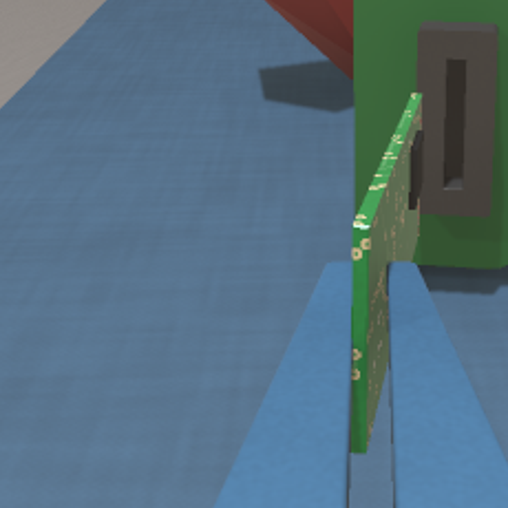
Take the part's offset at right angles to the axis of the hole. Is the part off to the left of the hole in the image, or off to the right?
It's off to the left.
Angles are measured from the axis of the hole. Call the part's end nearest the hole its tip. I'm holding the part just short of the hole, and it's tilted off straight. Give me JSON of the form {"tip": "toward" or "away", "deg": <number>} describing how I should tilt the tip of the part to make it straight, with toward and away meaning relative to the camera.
{"tip": "toward", "deg": 7}
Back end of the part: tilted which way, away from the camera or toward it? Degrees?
Toward the camera, 7°
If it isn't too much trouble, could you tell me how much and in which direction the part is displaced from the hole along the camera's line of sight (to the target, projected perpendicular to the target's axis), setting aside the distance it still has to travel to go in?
0.7 mm toward the camera
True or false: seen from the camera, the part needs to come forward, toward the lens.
False
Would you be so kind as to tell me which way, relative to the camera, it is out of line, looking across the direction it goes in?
Toward the camera
